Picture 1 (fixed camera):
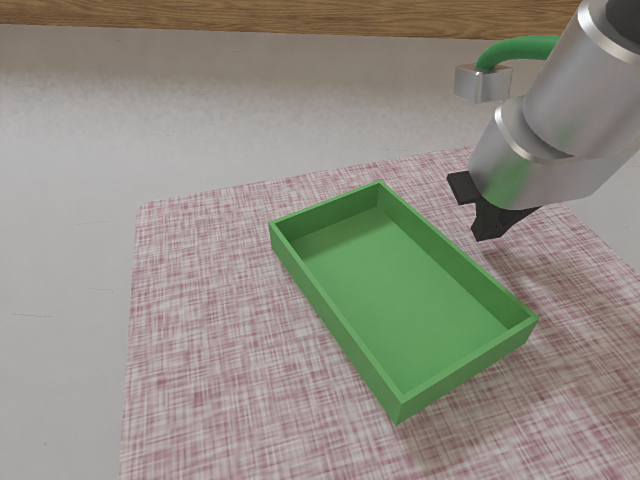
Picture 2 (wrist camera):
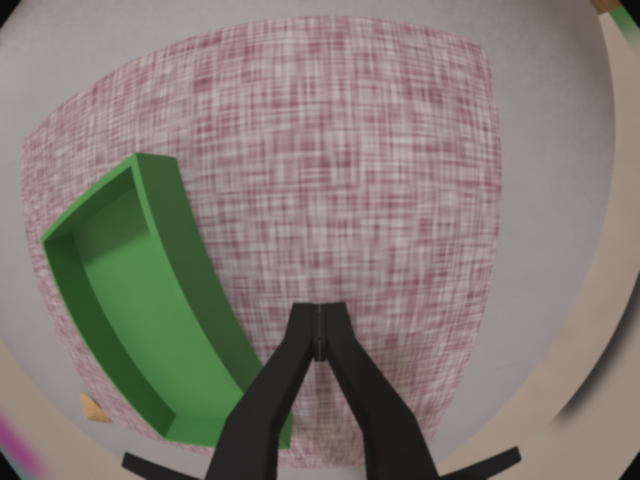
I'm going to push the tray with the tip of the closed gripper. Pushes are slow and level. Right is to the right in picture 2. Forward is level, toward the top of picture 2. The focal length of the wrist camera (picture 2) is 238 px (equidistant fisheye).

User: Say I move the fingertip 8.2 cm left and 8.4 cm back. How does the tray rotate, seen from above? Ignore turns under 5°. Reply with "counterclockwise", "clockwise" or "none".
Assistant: clockwise

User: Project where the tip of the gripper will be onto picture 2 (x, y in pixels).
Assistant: [200, 406]

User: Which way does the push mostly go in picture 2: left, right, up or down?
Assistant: left

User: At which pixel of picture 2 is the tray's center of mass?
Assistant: [156, 338]
